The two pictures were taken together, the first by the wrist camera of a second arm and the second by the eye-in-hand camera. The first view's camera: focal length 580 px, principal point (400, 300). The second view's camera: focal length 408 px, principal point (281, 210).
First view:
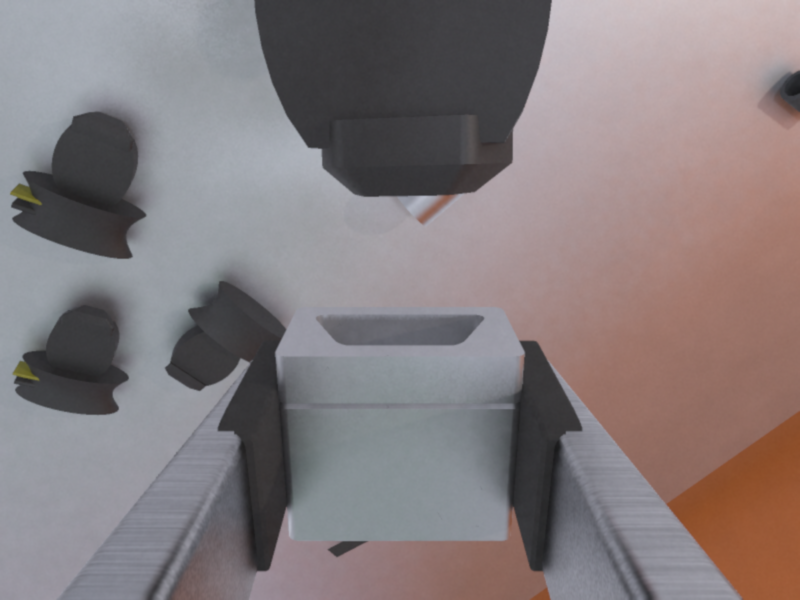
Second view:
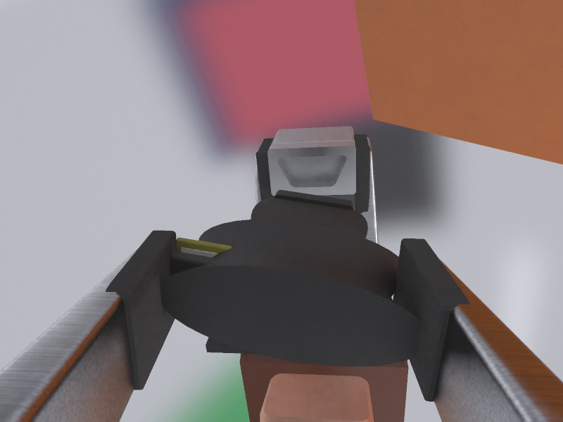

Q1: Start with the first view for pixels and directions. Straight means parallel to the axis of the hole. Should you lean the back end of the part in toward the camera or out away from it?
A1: toward

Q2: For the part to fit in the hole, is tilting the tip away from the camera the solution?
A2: Yes

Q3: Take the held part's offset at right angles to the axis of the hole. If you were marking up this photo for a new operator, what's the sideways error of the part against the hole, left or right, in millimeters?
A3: Right, 1.3 mm

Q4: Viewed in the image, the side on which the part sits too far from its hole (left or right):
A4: Right

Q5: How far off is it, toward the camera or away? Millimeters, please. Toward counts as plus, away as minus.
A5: +5.7 mm

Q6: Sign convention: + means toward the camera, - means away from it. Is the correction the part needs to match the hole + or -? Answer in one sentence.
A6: The correction is -.

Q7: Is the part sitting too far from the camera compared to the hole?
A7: No

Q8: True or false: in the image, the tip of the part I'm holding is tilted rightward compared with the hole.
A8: True

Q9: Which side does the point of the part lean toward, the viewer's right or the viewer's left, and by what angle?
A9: The viewer's right, 1.6°
